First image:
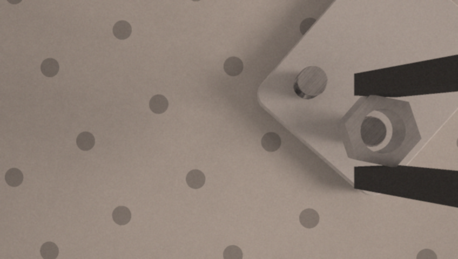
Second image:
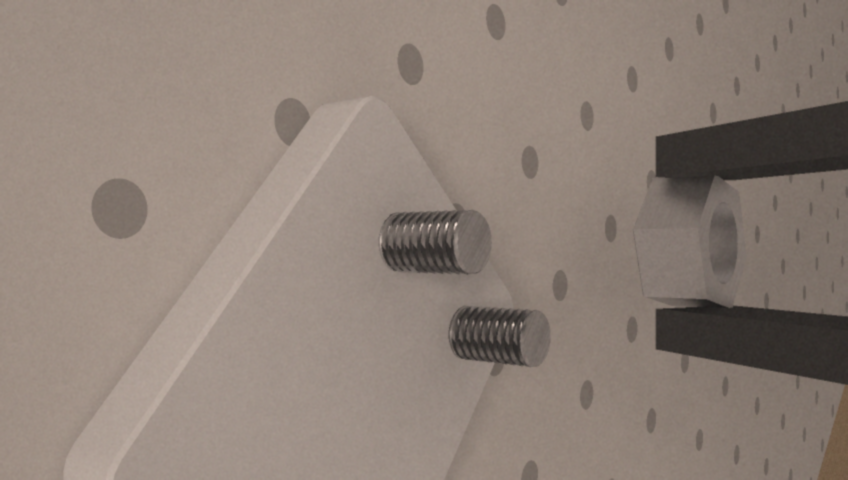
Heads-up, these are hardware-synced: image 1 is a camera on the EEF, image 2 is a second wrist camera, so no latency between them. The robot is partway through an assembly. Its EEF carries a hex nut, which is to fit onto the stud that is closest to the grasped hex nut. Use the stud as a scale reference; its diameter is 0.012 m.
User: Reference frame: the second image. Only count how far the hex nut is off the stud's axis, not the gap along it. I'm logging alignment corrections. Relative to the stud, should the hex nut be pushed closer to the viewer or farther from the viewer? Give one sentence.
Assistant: It should be pushed closer to the viewer.
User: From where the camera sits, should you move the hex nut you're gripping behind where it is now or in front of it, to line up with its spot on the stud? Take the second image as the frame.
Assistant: In front
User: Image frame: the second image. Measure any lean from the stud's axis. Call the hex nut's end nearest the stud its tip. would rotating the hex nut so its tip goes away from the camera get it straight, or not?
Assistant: no
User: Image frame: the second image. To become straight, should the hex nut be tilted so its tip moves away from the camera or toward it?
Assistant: It should be tilted so its tip moves toward the camera.
